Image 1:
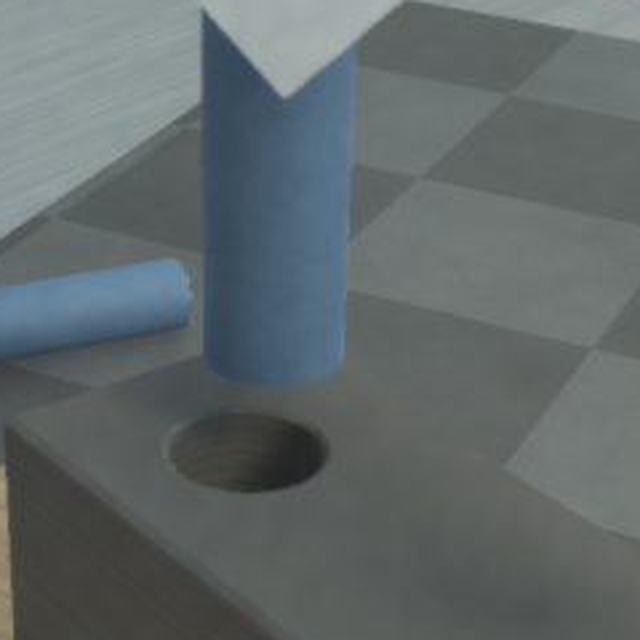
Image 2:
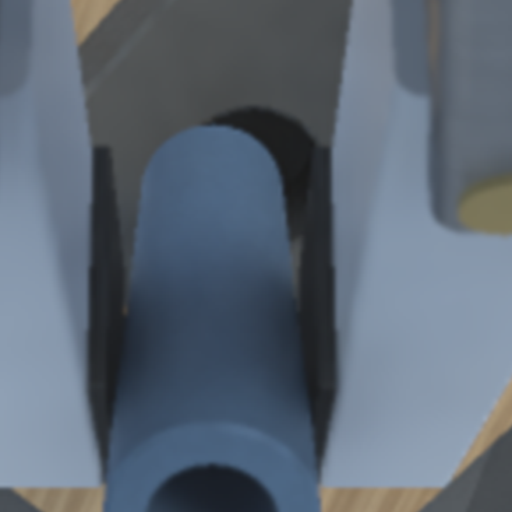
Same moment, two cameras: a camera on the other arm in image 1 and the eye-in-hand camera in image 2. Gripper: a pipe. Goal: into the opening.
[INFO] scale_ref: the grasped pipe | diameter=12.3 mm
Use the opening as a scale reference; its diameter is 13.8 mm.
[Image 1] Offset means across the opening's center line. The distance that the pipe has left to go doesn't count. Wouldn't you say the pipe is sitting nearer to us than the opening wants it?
No
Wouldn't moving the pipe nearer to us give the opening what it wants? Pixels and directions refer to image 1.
Yes
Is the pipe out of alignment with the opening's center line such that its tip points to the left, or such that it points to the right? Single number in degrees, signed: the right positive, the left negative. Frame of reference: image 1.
1.1
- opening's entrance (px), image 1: [246, 448]
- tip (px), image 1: [272, 353]
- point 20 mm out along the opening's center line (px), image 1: [254, 238]
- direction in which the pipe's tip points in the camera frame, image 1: [-0.01, 0.85, 0.53]
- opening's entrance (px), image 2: [251, 184]
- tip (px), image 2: [211, 193]
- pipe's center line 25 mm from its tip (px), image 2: [211, 299]
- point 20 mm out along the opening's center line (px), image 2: [262, 254]
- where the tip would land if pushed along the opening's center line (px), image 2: [210, 169]
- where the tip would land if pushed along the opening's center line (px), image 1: [269, 428]
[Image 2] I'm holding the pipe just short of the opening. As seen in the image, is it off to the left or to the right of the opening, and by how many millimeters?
To the left, 3.7 mm
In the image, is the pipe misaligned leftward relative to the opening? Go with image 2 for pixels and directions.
Yes
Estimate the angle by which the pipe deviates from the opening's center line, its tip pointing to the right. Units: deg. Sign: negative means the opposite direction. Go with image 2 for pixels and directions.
1.4
